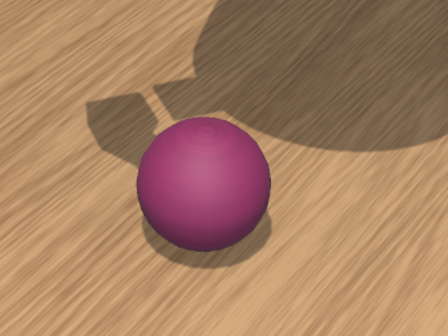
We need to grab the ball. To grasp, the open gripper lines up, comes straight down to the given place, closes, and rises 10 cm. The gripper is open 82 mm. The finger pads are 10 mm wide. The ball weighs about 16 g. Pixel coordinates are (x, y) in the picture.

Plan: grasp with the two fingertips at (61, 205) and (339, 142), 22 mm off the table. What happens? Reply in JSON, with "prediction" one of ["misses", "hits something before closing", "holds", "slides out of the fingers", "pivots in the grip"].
{"prediction": "holds"}
